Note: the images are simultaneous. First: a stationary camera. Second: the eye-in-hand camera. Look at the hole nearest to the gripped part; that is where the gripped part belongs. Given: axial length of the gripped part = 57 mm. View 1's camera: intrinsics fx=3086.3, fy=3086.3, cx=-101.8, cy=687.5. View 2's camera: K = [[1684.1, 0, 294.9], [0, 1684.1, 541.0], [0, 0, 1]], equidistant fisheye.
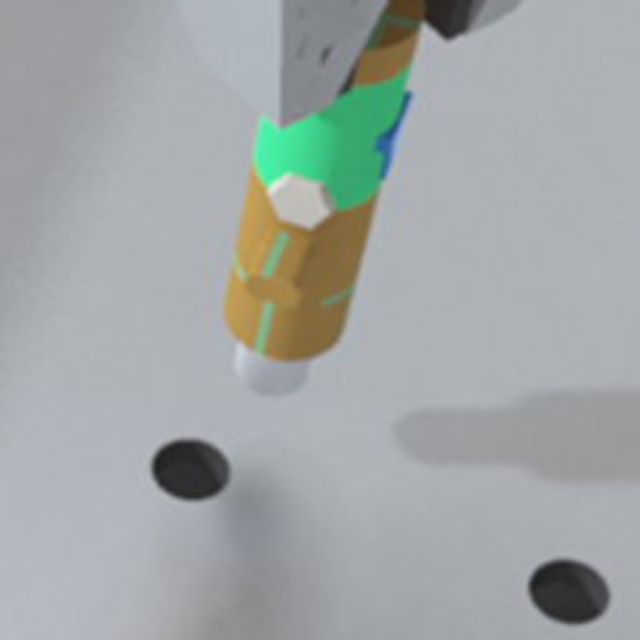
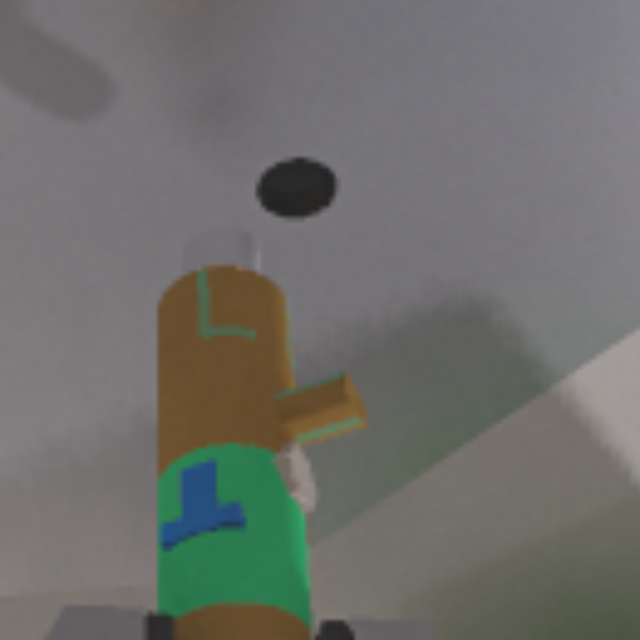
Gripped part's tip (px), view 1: [271, 369]
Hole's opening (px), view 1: [190, 469]
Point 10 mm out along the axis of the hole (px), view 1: [205, 380]
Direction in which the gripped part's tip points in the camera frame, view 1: [-0.05, 0.58, 0.82]
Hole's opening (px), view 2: [297, 189]
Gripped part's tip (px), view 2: [220, 252]
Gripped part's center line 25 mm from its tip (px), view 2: [232, 552]
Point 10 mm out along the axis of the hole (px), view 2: [310, 287]
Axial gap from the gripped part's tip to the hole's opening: 0.0075 m
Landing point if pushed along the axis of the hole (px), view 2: [213, 179]
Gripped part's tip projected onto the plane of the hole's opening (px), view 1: [259, 436]
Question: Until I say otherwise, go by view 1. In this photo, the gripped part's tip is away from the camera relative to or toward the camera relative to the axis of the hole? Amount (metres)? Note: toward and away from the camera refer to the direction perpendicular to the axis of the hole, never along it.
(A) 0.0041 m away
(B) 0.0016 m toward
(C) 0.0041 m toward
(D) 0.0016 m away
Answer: A
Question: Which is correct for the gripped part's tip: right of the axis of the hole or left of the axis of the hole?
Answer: Right
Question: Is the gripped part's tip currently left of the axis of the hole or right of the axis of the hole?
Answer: Right
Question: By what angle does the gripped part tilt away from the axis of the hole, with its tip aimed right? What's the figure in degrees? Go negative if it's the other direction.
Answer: -1.4
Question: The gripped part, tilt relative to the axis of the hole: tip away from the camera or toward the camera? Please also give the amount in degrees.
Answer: Toward, 1.5°
